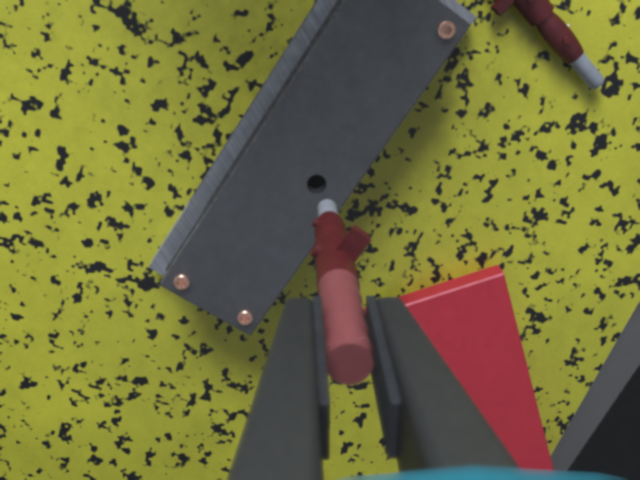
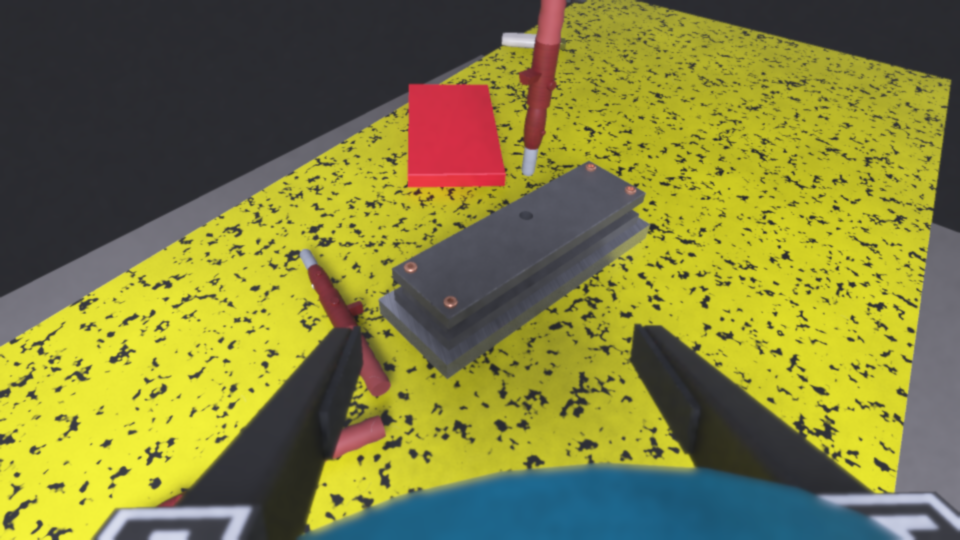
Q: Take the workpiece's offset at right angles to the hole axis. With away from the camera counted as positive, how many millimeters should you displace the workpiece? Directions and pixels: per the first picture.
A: -1 mm
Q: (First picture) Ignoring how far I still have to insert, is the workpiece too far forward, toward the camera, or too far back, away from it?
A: It's too far back.
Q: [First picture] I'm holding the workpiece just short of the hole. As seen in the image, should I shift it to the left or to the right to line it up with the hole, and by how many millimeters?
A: To the left, 2 mm
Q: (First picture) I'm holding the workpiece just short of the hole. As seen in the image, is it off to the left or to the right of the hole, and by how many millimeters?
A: To the right, 2 mm
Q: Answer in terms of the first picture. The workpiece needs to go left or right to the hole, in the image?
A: Left
